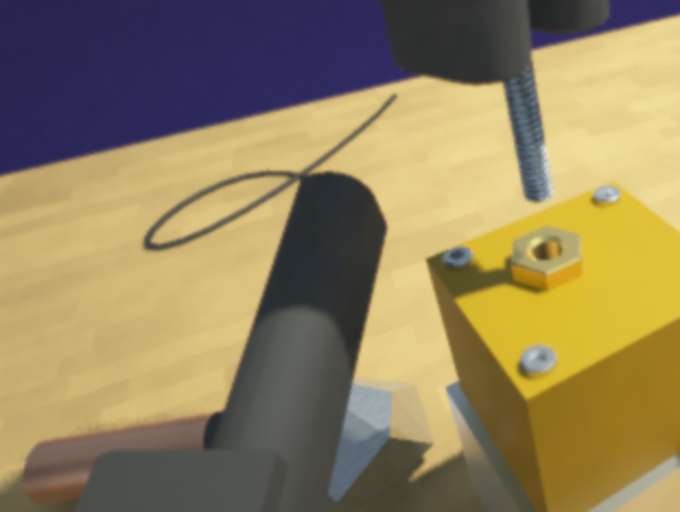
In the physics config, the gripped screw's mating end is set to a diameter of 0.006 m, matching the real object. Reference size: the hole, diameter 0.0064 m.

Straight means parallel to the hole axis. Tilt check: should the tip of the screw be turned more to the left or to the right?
left

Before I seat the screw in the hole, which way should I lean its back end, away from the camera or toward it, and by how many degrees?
Away from the camera, by 3 degrees.
